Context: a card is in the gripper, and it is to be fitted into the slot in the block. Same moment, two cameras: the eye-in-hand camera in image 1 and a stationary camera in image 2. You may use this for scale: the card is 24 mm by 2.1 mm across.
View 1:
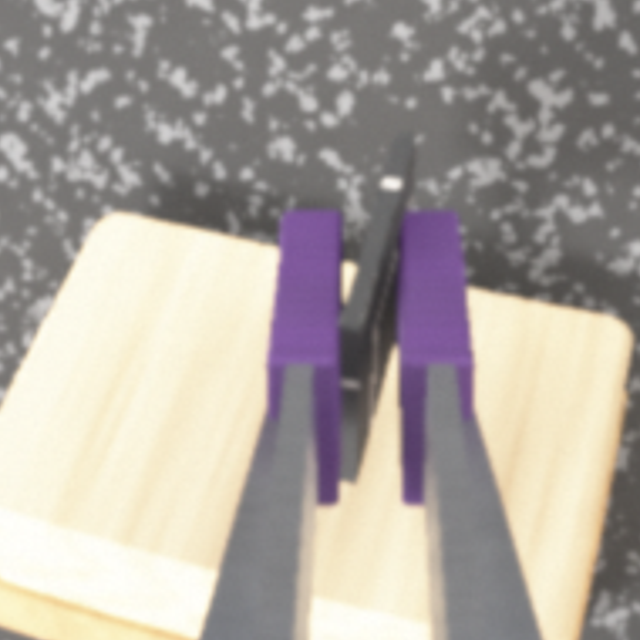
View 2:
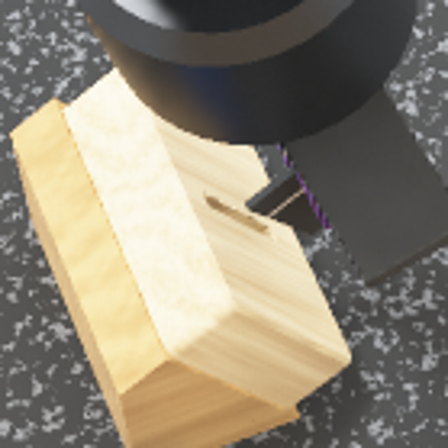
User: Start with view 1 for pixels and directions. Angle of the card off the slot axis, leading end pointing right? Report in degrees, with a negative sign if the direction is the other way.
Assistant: -1
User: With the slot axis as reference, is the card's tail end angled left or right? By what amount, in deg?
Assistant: 1 degree right
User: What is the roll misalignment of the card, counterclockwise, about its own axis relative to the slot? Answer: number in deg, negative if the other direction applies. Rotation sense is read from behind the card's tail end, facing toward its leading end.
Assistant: 2
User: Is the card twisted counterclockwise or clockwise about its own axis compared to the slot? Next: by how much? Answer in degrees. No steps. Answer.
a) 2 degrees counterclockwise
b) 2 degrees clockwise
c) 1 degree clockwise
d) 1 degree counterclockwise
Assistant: a
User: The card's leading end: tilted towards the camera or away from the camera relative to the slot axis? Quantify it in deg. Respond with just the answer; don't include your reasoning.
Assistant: 4 degrees away
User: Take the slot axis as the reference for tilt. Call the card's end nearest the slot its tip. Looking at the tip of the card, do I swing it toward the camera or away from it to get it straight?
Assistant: Toward
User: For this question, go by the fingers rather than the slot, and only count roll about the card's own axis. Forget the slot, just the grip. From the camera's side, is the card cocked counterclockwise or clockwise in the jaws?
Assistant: clockwise
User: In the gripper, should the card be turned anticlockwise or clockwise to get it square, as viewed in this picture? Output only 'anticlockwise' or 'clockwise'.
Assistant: anticlockwise
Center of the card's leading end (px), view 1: (372, 392)
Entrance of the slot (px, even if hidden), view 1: (321, 427)
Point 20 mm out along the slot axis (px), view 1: (316, 327)
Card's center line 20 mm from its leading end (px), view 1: (376, 294)
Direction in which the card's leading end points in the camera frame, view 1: [-0.02, 0.68, 0.73]
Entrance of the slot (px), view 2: (239, 216)
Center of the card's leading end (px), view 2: (278, 219)
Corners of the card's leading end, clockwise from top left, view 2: (243, 202), (308, 228), (311, 236), (247, 210)
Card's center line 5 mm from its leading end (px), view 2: (294, 206)
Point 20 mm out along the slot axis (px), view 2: (307, 164)
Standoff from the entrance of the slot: 7.3 mm
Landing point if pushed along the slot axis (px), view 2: (253, 238)
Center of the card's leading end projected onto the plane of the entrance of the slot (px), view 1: (372, 426)
